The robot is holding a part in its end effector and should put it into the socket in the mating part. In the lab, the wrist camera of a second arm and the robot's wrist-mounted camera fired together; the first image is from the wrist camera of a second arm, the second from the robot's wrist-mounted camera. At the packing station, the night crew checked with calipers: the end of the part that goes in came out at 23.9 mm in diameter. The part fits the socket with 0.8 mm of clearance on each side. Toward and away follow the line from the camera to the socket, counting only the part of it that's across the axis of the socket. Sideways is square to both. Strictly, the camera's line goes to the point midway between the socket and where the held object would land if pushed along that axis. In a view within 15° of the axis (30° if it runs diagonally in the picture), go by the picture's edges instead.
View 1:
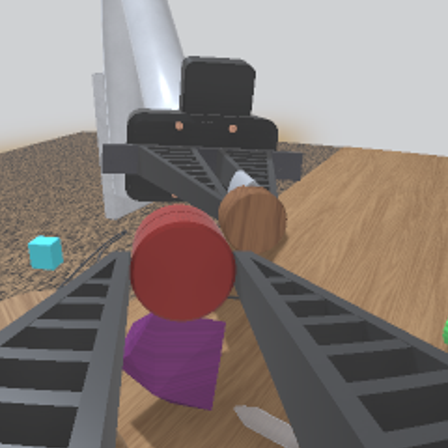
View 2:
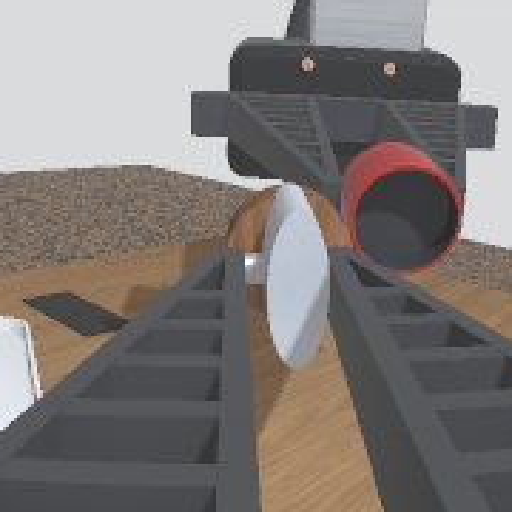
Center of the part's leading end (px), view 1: (256, 224)
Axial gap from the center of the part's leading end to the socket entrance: 23 mm
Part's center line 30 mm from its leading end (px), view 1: (238, 203)
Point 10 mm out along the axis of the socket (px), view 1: (176, 240)

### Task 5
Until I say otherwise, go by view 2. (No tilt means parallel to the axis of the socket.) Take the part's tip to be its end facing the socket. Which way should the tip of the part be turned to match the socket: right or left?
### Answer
Right

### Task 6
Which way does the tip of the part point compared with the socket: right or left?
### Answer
Left

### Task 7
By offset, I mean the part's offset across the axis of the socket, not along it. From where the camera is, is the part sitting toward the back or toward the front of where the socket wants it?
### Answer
front
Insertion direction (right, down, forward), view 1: [0.00, 0.19, -0.98]
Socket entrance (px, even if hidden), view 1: (178, 248)
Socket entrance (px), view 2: (406, 220)
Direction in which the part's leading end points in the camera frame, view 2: [0.00, -0.22, 0.98]
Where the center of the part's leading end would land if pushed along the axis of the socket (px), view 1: (272, 241)

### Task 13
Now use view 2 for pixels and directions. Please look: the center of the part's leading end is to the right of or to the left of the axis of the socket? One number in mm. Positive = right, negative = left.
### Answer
-27

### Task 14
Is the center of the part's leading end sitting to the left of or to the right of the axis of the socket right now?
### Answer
Left
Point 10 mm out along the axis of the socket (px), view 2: (414, 234)
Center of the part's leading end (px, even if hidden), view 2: (285, 240)
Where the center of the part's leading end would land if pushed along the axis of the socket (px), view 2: (282, 206)
